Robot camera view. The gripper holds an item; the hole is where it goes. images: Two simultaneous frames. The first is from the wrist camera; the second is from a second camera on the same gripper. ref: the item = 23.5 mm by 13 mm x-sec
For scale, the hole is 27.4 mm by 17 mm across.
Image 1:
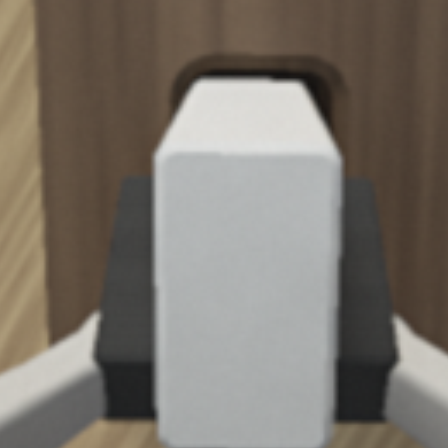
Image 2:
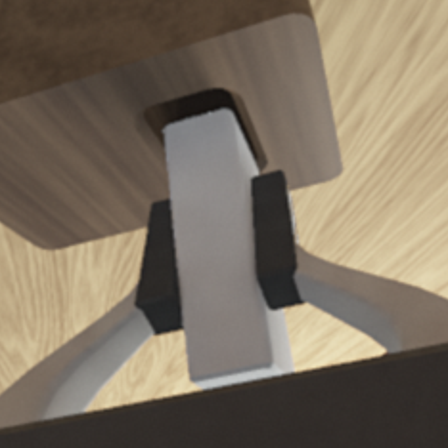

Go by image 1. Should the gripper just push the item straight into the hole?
Yes. It's lined up and straight, so slide it straight in.
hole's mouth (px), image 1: (258, 190)
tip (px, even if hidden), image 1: (247, 183)
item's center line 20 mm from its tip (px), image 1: (247, 222)
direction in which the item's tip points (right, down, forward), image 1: [-0.01, -0.26, 0.96]
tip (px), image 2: (213, 149)
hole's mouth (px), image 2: (205, 145)
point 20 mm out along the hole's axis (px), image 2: (218, 235)
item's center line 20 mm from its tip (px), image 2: (227, 239)
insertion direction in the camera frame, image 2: [-0.13, -0.89, 0.45]
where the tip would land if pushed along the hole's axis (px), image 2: (213, 146)
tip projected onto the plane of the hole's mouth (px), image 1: (247, 182)
